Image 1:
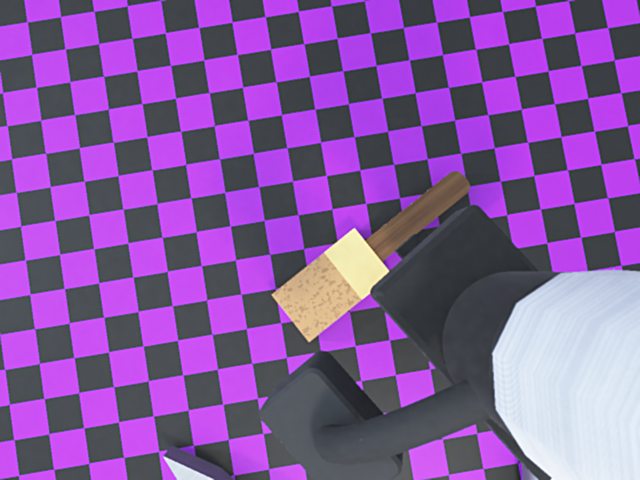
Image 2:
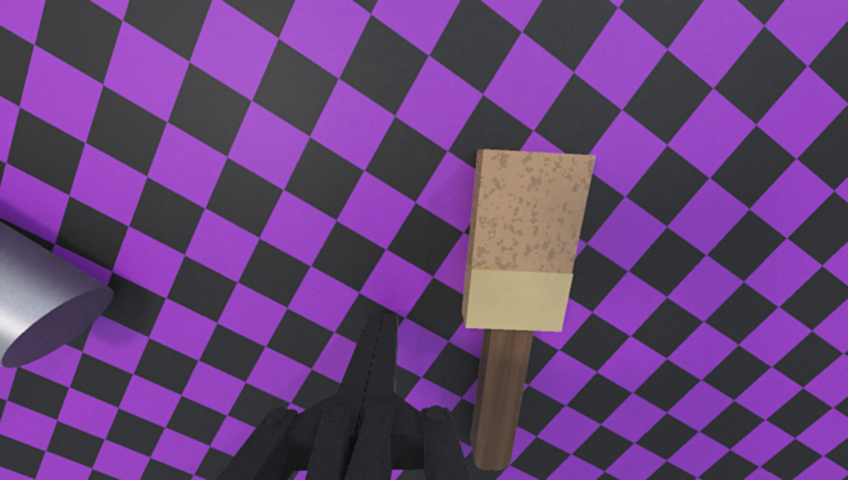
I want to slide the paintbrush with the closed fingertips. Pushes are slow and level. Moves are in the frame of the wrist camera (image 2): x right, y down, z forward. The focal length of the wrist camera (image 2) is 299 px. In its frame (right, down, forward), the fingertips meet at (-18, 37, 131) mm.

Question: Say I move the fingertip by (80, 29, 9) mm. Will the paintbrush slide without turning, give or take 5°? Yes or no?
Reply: No

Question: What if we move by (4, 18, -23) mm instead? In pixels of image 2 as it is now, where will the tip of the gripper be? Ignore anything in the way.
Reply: (385, 393)

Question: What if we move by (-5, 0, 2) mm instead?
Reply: (373, 323)
